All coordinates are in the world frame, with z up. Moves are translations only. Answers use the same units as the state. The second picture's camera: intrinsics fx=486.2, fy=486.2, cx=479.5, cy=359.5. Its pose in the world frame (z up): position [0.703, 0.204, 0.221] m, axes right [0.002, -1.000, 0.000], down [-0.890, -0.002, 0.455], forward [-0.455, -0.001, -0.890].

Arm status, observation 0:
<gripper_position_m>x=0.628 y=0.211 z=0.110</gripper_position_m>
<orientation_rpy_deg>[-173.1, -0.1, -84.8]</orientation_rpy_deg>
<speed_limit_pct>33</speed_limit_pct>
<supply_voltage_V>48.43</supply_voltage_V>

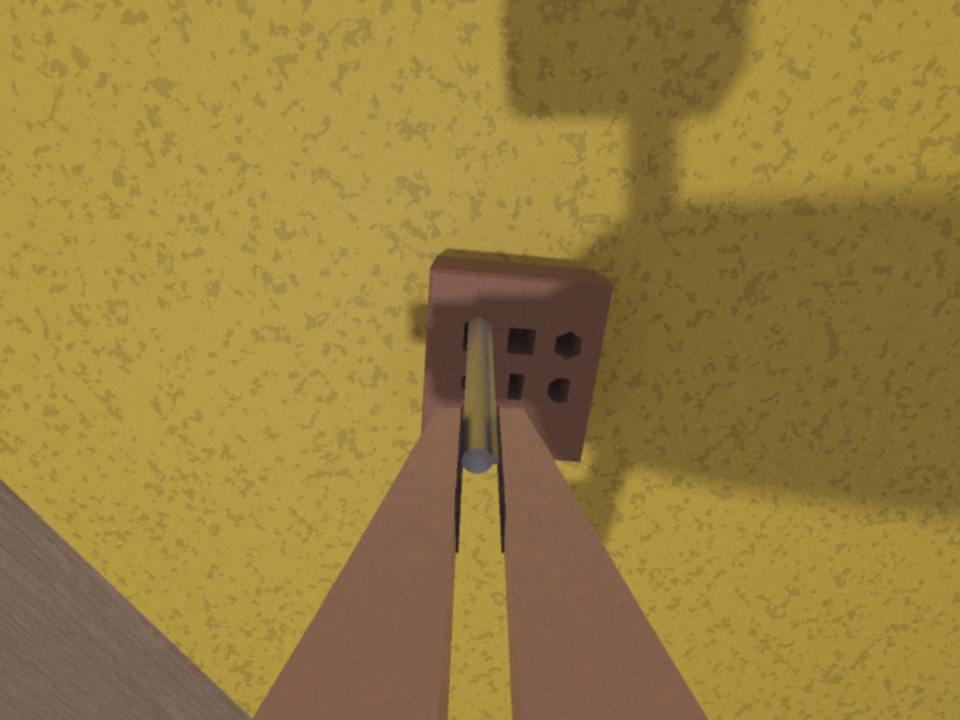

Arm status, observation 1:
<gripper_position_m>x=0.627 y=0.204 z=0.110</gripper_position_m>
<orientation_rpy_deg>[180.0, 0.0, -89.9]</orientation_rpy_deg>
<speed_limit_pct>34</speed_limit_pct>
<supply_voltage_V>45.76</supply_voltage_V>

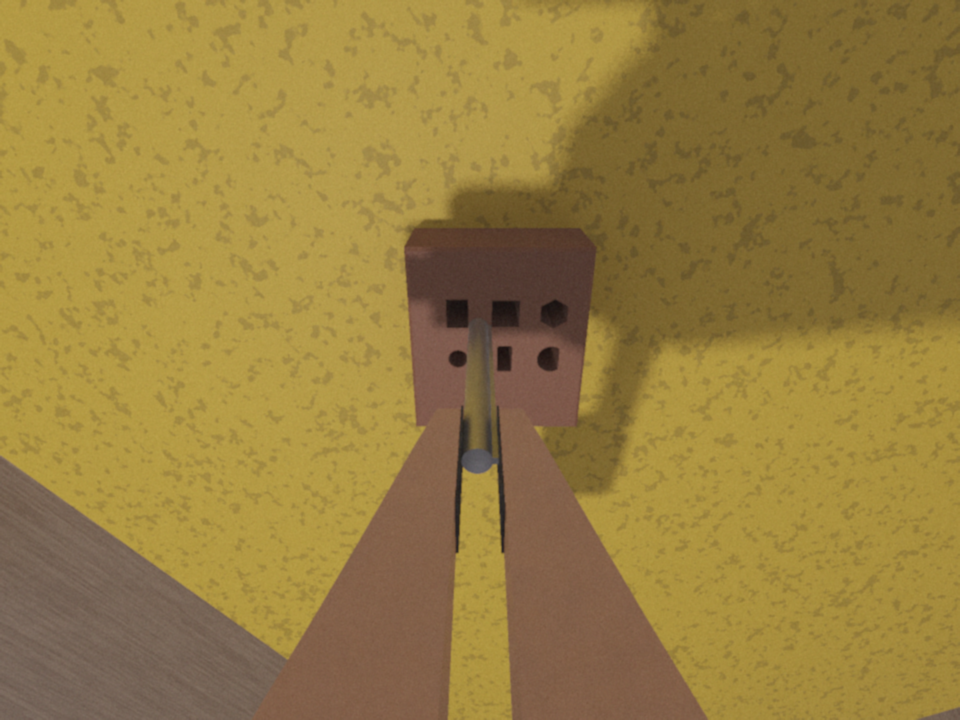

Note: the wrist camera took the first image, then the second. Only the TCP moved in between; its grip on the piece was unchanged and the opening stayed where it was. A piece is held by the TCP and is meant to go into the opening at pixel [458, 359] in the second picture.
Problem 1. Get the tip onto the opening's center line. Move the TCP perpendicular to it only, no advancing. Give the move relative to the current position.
x=-0.019 y=0.009 z=0.000
